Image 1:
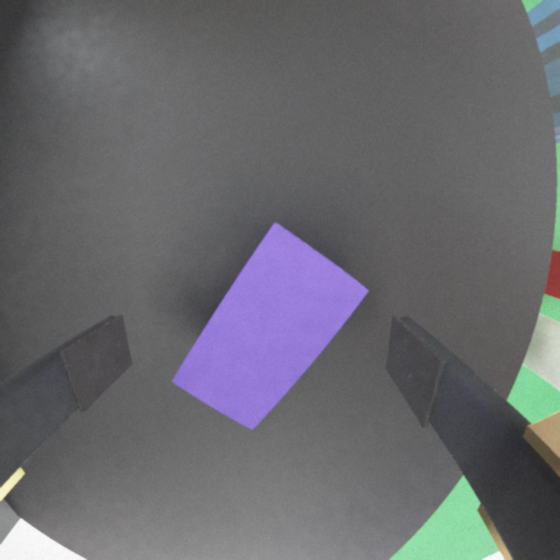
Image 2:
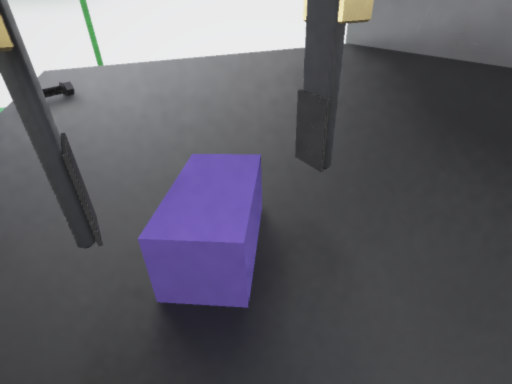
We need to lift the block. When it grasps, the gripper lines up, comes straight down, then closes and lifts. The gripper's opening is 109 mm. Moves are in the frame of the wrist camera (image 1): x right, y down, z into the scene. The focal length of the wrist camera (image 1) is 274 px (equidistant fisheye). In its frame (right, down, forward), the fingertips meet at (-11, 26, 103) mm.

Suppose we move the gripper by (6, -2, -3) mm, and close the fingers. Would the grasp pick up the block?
Yes.

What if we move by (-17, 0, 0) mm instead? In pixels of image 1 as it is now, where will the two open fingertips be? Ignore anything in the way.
(98, 337) and (348, 345)

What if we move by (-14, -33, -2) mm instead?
(97, 264) and (358, 258)

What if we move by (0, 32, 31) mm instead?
(161, 383) and (362, 387)

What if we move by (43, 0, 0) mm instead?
(222, 346) and (470, 335)

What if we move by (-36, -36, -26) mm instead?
(29, 256) and (305, 241)

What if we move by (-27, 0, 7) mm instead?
(91, 332) and (319, 341)

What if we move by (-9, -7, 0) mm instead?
(110, 323) and (369, 327)

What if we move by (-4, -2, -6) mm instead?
(112, 337) and (385, 341)
